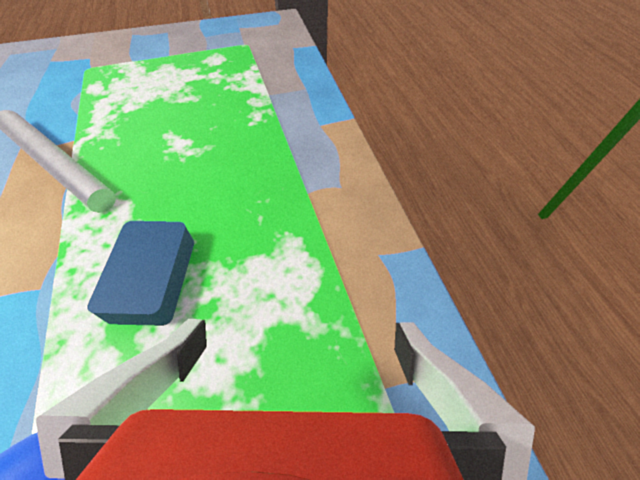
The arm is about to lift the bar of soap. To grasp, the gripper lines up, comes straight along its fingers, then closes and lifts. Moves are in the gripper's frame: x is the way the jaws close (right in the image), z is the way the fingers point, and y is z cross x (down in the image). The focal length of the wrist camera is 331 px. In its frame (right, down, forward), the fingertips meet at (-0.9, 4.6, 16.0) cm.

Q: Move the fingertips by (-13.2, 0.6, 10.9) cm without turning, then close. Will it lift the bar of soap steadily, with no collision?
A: Yes.
